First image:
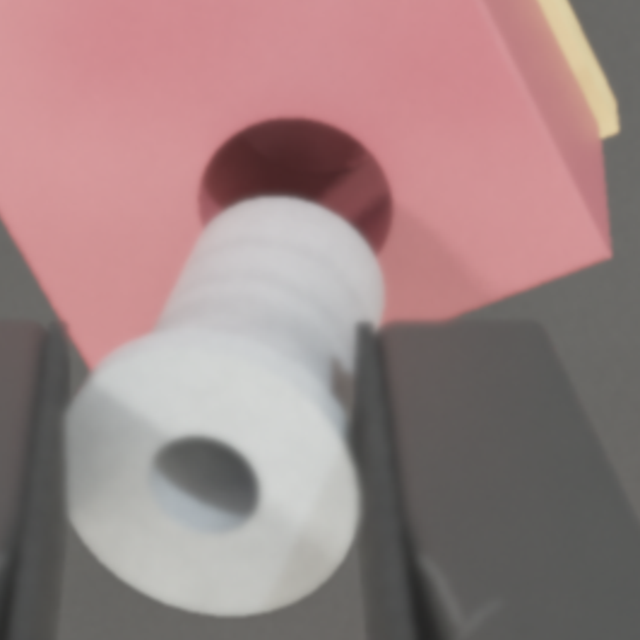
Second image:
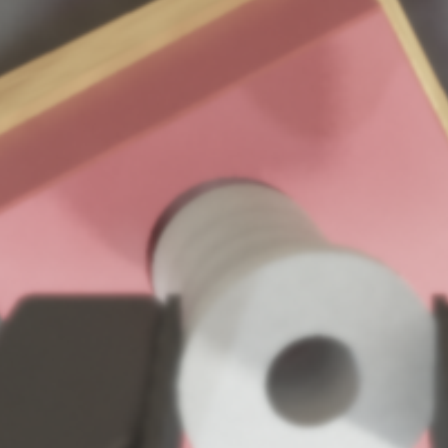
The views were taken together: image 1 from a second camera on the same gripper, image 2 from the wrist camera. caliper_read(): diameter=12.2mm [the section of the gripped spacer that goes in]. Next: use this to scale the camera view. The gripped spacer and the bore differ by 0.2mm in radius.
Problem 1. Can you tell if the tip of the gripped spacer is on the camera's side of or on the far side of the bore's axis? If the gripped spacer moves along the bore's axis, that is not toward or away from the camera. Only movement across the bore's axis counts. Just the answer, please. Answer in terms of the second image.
Camera's side
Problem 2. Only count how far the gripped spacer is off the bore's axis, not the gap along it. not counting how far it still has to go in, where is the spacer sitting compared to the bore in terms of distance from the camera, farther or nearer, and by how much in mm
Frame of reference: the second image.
nearer, 1.8 mm
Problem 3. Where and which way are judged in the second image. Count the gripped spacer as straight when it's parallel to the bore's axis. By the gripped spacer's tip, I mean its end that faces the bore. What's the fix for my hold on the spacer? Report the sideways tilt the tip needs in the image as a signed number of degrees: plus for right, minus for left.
6.7°
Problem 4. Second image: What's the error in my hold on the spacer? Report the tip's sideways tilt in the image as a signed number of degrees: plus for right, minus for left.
-6.7°
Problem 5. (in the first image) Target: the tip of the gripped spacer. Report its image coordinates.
[286, 286]
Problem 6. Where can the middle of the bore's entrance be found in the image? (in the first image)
[295, 205]
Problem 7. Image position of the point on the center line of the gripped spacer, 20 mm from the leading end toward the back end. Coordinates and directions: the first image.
[209, 472]
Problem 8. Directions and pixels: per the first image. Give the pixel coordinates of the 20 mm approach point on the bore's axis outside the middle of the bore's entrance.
[265, 373]
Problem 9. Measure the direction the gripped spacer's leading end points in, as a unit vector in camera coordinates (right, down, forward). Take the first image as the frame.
[0.23, -0.36, 0.90]
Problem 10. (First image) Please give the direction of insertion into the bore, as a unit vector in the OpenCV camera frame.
[0.12, -0.36, 0.92]
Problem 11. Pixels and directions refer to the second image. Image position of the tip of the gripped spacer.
[239, 268]
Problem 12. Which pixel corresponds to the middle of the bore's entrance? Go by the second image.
[231, 258]
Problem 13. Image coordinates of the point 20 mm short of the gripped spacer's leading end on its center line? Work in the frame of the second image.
[308, 374]
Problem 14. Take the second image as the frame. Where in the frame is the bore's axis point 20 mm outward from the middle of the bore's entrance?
[259, 362]
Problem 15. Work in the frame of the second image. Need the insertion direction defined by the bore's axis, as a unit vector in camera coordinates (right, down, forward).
[-0.12, -0.35, 0.93]
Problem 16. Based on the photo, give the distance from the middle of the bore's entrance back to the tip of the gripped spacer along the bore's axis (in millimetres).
7.2 mm
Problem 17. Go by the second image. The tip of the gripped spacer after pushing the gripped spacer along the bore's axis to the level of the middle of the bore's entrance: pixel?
[230, 235]
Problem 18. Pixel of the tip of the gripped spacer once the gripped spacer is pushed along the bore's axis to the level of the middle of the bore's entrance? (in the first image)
[295, 231]
